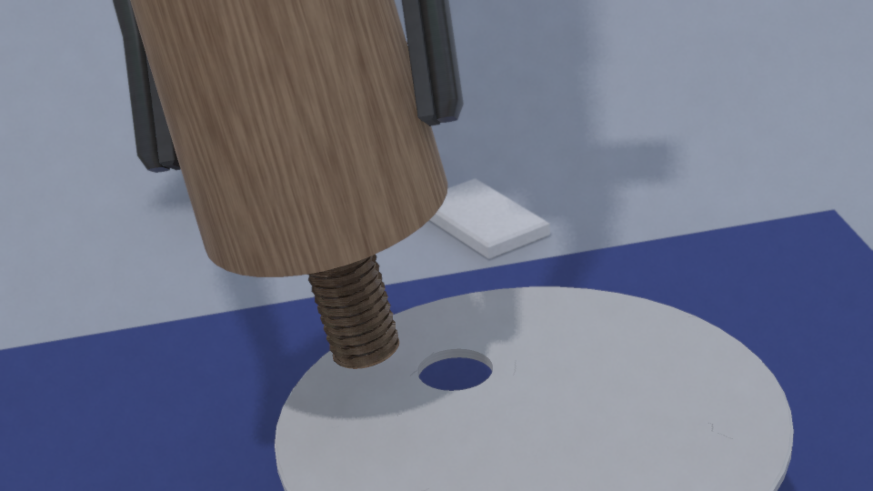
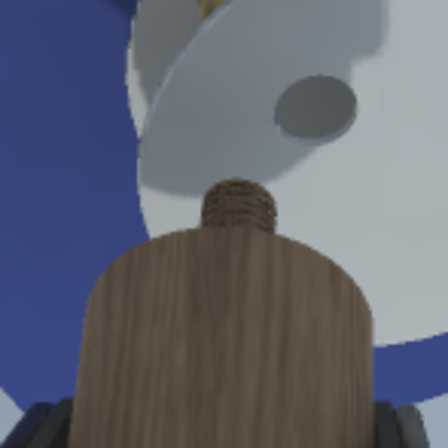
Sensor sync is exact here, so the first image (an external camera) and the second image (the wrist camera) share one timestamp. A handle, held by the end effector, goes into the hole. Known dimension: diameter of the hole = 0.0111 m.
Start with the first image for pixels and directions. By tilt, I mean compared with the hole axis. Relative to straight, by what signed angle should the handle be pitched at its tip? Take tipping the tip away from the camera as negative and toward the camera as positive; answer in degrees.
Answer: -1.8°

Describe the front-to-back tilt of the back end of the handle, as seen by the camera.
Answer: Leaning away from the camera

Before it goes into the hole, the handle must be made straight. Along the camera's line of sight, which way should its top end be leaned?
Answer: Toward the camera

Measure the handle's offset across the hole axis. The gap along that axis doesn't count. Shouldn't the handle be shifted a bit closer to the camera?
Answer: No

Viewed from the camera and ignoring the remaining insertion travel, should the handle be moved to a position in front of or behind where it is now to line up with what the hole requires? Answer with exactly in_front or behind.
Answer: behind

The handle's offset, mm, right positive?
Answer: -12.3 mm

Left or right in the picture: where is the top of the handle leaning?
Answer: Left

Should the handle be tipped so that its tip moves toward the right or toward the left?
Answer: Its tip should move toward the left.

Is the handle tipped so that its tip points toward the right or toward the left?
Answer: Its tip points toward the right.
